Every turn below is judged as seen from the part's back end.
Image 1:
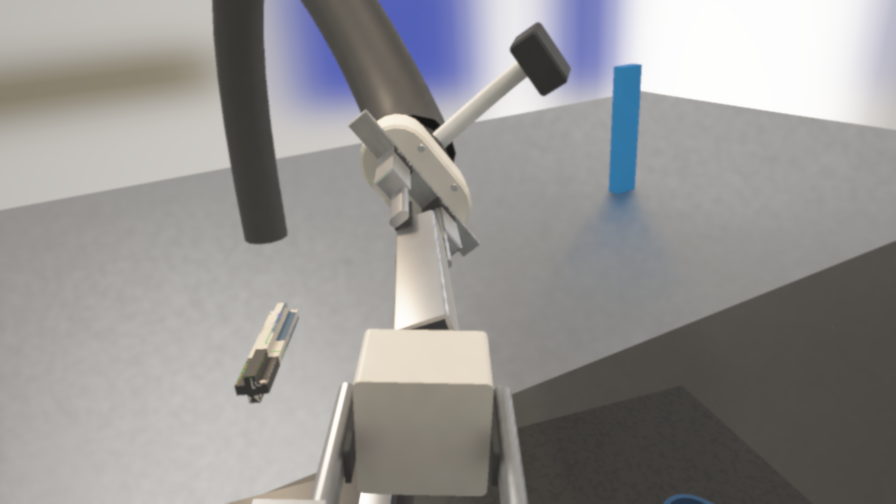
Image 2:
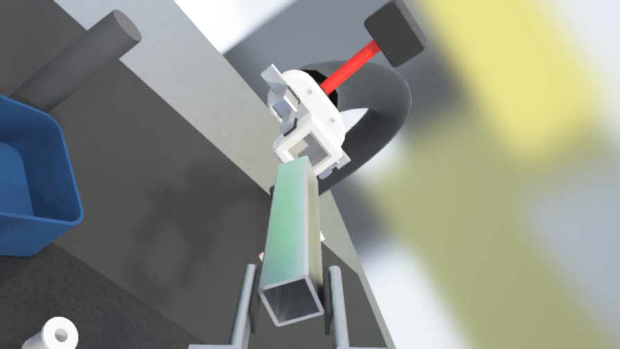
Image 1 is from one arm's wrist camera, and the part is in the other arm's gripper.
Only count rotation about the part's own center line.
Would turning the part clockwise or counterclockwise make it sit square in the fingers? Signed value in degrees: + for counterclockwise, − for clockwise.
-22
